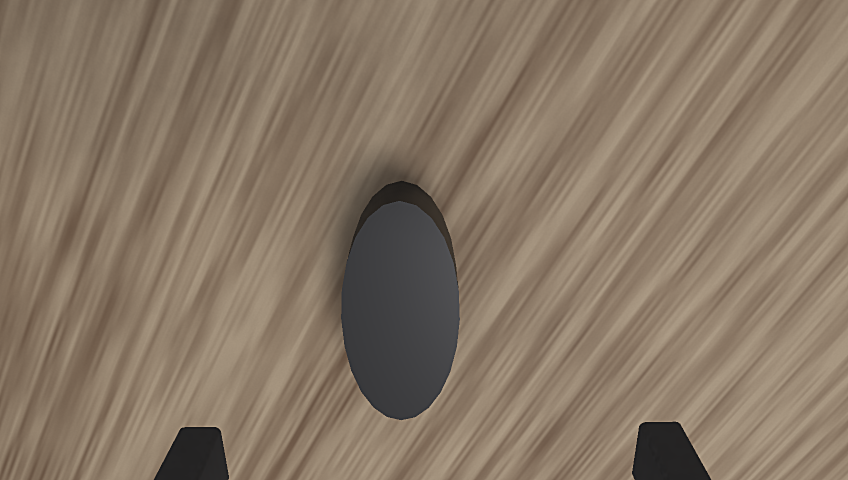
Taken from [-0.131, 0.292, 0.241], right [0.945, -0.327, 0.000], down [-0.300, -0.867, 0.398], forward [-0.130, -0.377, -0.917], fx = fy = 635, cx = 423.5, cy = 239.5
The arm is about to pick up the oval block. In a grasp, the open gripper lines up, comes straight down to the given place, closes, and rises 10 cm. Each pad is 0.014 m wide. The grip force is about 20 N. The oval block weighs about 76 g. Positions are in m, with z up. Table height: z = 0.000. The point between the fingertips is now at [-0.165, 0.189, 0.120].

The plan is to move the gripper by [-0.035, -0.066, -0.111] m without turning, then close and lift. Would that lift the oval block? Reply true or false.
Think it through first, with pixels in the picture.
Open fingertips: [291, 407] and [512, 404]
Their height above the table: 0.009 m
Way in: clear.
The fingers overlap it by 0.014 m from their tips.
They only catch its edge, so the first finger pushes it aside.
Answer: false
